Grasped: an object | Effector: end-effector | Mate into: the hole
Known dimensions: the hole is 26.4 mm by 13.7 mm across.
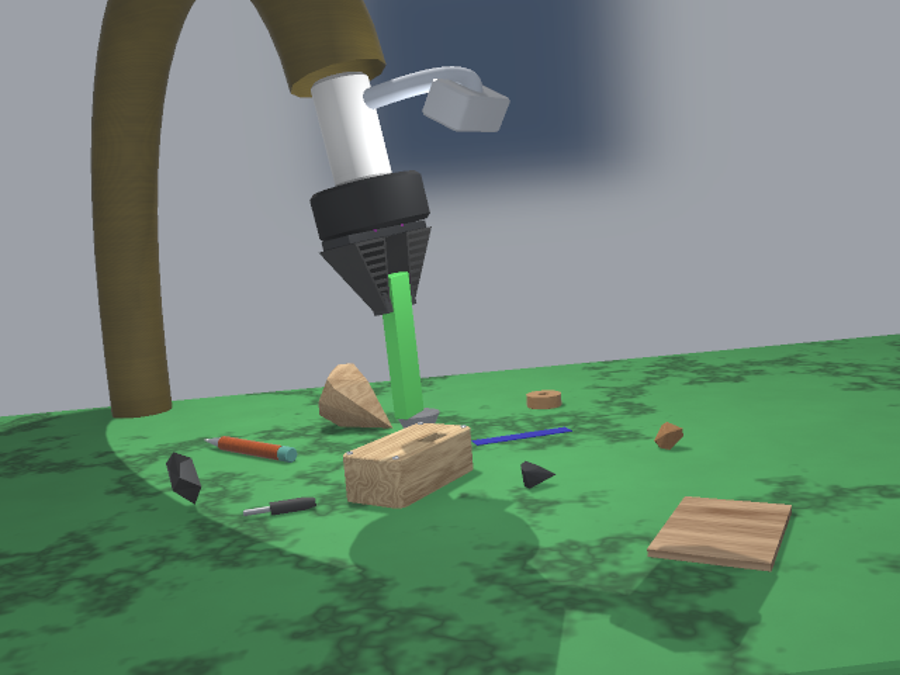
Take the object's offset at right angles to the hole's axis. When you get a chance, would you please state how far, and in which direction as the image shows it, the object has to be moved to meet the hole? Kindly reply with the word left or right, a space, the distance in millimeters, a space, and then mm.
right 15.1 mm
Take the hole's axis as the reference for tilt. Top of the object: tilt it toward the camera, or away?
Away
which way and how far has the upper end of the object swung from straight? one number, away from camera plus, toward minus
-4°
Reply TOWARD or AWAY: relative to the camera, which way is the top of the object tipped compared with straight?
TOWARD
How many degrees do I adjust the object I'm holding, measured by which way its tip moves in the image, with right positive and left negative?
-2°
